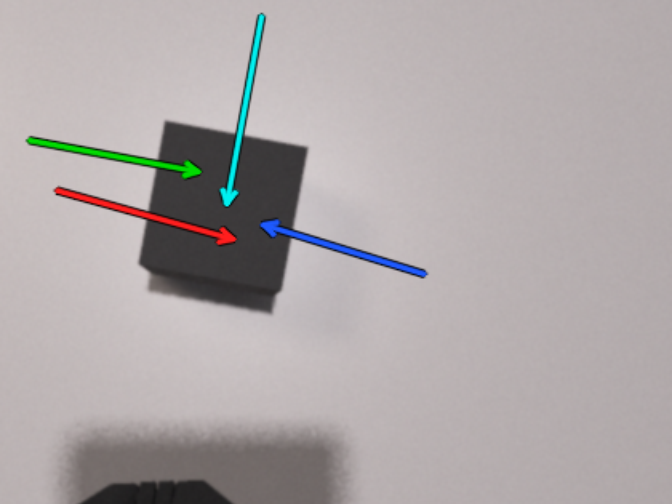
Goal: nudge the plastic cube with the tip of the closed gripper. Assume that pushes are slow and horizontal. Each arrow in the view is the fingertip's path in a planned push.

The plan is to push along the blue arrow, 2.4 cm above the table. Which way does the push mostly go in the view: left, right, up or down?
left

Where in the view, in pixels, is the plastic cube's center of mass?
(223, 215)

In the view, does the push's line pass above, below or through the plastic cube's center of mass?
Through it

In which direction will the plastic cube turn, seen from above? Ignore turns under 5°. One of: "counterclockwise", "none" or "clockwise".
none
